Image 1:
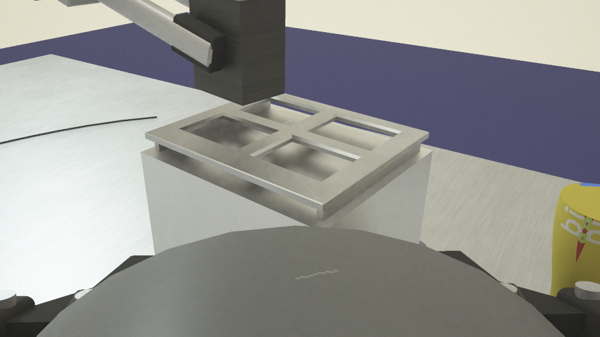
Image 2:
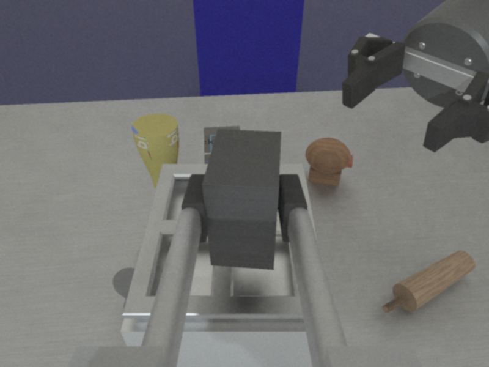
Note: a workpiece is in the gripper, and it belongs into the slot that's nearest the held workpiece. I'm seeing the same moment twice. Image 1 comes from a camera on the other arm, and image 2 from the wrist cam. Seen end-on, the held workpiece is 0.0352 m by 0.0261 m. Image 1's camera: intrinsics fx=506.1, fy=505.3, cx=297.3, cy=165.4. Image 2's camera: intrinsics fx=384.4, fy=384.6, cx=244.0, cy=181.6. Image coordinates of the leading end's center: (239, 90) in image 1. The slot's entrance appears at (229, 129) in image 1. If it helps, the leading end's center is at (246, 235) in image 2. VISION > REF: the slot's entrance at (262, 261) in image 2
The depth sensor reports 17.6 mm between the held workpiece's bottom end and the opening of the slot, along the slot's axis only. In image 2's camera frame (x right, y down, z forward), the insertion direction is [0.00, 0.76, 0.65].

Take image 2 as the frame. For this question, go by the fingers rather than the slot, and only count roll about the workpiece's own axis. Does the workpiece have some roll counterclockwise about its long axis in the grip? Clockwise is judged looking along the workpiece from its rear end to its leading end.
no
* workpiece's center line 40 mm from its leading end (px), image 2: (245, 165)
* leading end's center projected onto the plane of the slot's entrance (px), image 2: (245, 260)
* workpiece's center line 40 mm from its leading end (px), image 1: (236, 4)
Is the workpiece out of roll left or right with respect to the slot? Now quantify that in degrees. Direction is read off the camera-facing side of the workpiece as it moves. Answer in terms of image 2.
left, 6°
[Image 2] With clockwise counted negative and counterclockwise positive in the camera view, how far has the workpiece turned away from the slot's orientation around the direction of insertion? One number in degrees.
-6°
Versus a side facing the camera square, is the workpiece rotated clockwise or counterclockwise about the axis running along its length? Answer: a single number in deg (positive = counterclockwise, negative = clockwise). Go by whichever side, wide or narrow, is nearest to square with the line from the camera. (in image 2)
-6
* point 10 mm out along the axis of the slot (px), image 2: (263, 247)
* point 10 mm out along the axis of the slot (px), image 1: (228, 110)
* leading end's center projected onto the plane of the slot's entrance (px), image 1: (240, 124)
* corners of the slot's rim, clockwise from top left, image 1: (182, 128), (223, 113), (275, 130), (236, 148)
